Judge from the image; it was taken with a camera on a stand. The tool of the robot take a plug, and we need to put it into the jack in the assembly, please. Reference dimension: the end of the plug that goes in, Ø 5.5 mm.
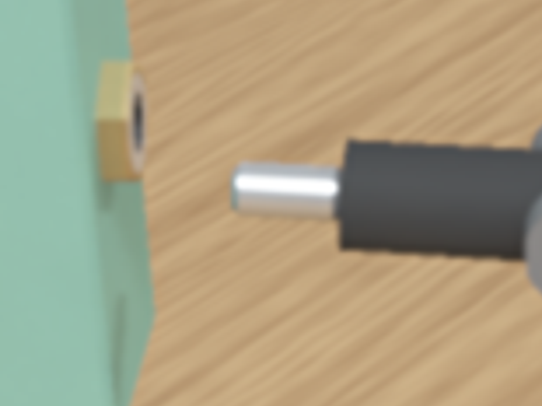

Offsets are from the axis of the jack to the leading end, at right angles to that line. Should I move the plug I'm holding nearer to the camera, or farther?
I should move it nearer.
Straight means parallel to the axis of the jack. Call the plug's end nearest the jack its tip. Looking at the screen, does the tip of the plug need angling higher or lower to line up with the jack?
Lower
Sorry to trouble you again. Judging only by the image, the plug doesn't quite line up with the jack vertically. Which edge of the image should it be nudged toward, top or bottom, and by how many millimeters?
Top, 6.5 mm
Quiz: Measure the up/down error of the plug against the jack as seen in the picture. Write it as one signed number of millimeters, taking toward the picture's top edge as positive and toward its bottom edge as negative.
-6.5 mm
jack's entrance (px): [137, 122]
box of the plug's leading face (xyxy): [230, 169, 235, 207]
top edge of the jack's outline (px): [137, 91]
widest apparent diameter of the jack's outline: 62 px
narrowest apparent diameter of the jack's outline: 11 px
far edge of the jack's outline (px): [143, 122]
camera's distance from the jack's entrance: 23.9 cm
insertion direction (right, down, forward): [-0.96, -0.01, 0.26]
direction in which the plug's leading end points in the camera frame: [-0.97, -0.07, 0.25]
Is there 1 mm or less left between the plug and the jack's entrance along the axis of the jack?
no
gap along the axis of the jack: 7.2 mm
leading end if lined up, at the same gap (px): [212, 121]
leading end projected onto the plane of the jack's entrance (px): [161, 189]
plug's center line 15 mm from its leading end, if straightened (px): [385, 187]
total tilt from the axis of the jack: 4°
